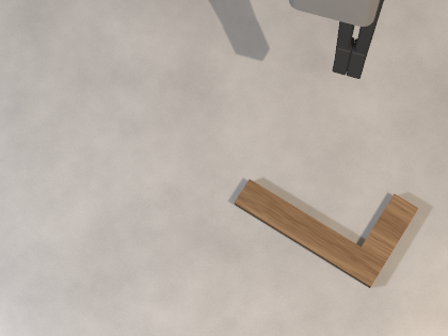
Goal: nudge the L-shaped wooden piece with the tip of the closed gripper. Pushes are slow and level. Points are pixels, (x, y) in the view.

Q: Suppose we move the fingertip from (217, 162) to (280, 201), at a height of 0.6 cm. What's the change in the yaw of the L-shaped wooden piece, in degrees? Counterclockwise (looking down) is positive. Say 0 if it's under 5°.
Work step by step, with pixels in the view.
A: In the view, it goes mostly right.
The center of mass is at (332, 232).
The push's line passes through the center of mass.
Pushing right, through the center of mass, slides it with almost no turn.
Answer: 0
